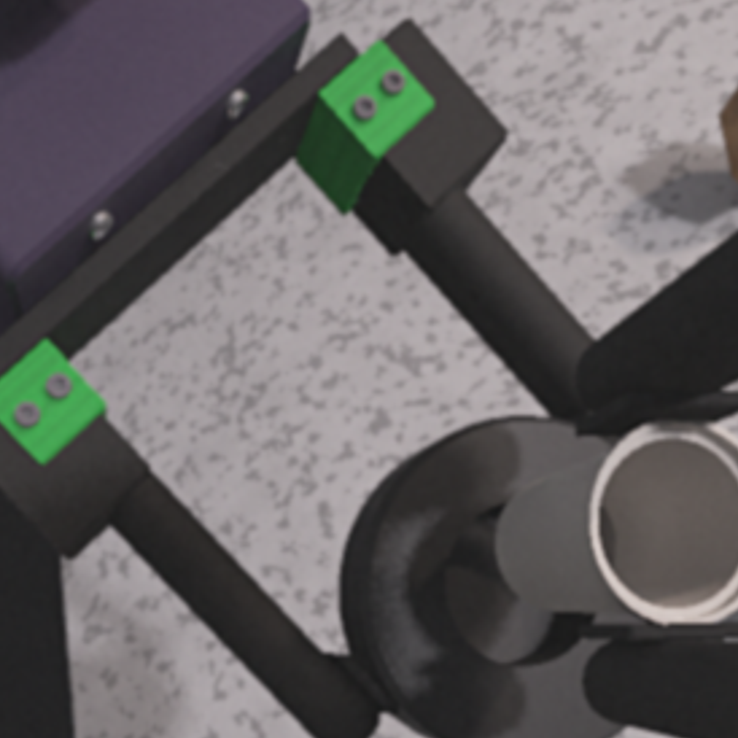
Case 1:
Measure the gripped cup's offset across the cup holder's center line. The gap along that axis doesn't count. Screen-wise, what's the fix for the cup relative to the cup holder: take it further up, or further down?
Take it further down on the screen.
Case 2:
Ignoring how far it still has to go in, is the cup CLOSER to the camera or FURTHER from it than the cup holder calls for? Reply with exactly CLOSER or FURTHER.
FURTHER
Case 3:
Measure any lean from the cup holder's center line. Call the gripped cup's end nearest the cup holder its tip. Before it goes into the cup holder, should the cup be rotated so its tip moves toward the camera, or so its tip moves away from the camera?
It should be rotated so its tip moves away from the camera.
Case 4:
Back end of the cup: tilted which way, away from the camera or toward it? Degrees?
Away from the camera, 2°
